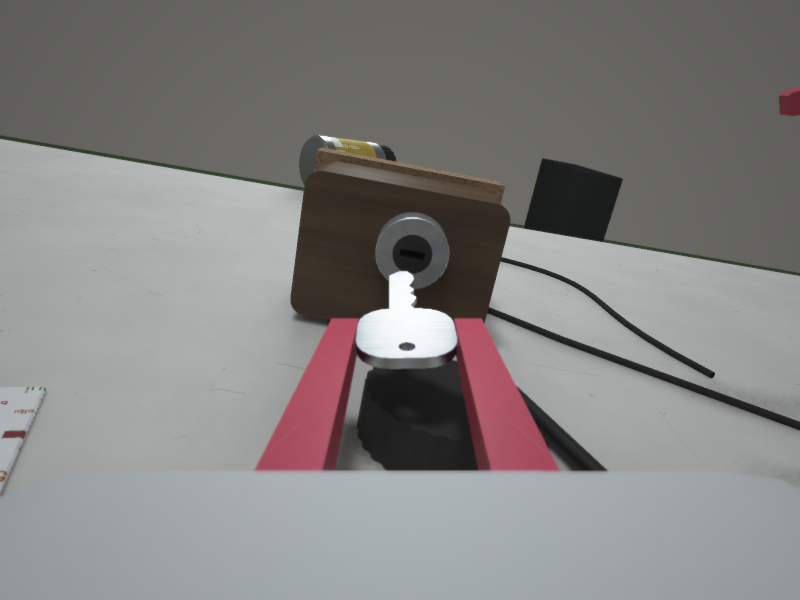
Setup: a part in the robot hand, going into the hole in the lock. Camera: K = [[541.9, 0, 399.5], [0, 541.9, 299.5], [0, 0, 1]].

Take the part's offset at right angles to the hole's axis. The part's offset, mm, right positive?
-3 mm
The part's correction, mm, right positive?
3 mm
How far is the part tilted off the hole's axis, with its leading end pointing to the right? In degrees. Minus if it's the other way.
-1.5
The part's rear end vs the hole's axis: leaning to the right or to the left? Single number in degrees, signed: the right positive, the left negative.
1.5
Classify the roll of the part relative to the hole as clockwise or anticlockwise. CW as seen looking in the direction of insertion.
anticlockwise
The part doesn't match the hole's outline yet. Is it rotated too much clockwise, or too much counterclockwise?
It's rotated too much counterclockwise.
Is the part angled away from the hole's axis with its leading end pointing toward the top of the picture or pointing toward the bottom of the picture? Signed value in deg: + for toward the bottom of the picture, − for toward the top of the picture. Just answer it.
-6.8
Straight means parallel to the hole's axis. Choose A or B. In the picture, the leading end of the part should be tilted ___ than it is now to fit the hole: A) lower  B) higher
A
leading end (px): (402, 274)
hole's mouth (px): (412, 254)
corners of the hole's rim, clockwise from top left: (400, 248), (425, 253), (423, 260), (399, 255)
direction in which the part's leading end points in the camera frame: [-0.02, -0.44, 0.90]
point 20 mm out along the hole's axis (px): (413, 270)
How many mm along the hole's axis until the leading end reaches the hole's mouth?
Hard to tell from nearly end-on: probably 12 to 32 mm. A look from the side would settle it.
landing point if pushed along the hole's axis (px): (403, 252)
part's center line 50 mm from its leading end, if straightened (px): (401, 339)
